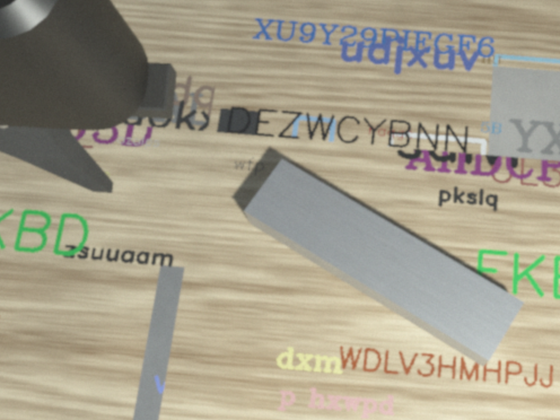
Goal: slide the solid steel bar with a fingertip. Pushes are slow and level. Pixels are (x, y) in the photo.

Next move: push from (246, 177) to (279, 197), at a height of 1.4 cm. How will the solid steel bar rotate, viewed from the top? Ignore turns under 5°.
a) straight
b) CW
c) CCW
a
